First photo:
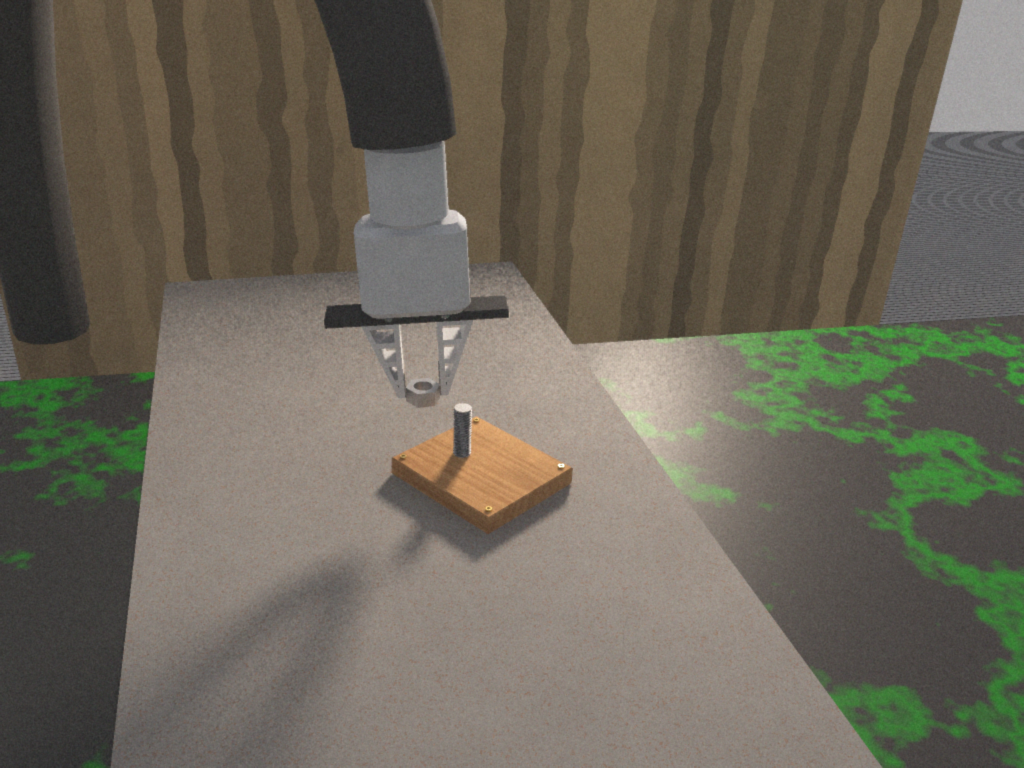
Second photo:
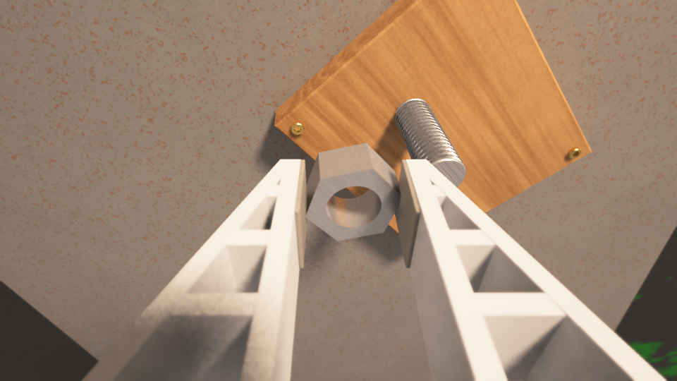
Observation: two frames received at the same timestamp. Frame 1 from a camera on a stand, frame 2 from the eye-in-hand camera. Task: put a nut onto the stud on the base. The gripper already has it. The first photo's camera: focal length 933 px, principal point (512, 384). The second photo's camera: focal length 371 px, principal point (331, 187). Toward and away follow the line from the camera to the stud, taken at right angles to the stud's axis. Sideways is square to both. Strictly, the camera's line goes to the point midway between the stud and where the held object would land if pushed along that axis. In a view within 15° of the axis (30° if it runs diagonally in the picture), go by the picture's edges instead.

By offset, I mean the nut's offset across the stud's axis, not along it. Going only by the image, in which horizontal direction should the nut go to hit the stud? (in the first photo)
Rightward

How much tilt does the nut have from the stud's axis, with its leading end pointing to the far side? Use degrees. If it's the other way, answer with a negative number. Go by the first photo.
0

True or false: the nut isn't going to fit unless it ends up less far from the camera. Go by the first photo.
True

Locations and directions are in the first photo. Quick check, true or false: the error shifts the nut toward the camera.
False

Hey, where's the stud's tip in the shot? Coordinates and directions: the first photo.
(462, 407)

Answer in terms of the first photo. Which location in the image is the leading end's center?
(423, 399)

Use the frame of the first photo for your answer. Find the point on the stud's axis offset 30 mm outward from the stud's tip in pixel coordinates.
(463, 366)

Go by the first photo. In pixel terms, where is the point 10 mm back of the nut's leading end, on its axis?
(423, 386)

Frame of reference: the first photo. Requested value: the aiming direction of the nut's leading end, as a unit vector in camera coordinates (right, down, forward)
[-0.04, 0.87, 0.48]

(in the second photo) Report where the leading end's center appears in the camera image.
(349, 179)

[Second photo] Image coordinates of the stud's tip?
(444, 177)

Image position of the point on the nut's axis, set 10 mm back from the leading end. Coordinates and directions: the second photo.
(353, 207)

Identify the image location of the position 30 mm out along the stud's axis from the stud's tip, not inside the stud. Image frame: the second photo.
(489, 269)

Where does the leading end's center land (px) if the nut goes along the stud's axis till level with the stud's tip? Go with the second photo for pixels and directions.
(347, 170)

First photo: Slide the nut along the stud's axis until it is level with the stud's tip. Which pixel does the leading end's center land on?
(423, 405)

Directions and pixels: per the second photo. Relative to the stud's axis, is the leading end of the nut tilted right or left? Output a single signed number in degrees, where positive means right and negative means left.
0
